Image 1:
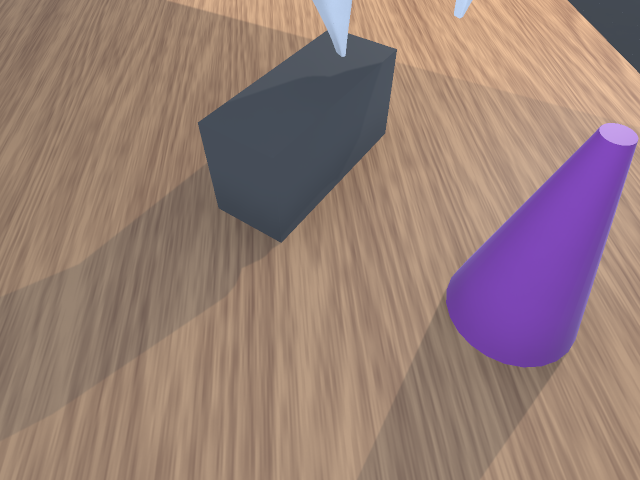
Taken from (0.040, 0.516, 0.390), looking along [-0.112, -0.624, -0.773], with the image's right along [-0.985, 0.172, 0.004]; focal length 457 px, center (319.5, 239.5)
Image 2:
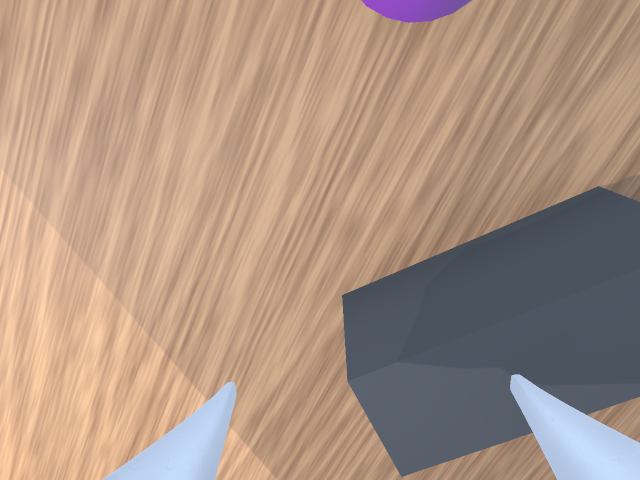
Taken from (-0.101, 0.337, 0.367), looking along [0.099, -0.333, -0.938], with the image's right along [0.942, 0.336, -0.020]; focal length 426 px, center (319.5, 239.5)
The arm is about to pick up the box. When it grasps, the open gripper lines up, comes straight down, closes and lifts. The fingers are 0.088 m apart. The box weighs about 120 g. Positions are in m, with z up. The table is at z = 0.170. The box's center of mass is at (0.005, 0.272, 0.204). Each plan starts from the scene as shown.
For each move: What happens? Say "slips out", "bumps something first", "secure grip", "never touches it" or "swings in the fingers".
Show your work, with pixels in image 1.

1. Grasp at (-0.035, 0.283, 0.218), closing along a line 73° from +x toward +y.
Open fingertips: (369, 160) and (376, 76)
Their height above the table: 0.048 m
Way in: a finger hits the box at (383, 48).
Answer: bumps something first

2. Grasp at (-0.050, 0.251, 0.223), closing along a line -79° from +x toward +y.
Open fingertips: (356, 46) and (414, 115)
Their height above the table: 0.053 m
Way in: clear.
The fingers overlap it by 0.015 m from their tips.
They meet a corner or a slope.
That's too steep for friction to hold.
Answer: slips out

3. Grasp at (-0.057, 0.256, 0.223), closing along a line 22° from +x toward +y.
Open fingertips: (340, 101) and (446, 62)
Their height above the table: 0.053 m
Way in: a finger hits the box at (338, 79).
Answer: bumps something first

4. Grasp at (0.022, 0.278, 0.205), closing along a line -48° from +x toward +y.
Open fingertips: (233, 110) and (337, 164)
Their height above the table: 0.035 m
Way in: clear.
The fingers overlap it by 0.033 m from their tips.
Width at the pads: 0.052 m
Once gripped, the pads press on it head-on.
Weight: about 120 g
Center of mass: (307, 128), 0.017 m horizontally from the middle of where it's gripped
The pads can hold that.
Answer: secure grip

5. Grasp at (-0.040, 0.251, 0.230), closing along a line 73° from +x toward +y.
Open fingertips: (365, 108) and (373, 35)
Their height above the table: 0.060 m
Way in: clear.
The fingers overlap it by 0.007 m from their tips.
They meet a corner or a slope.
That's too steep for friction to hold.
Answer: slips out
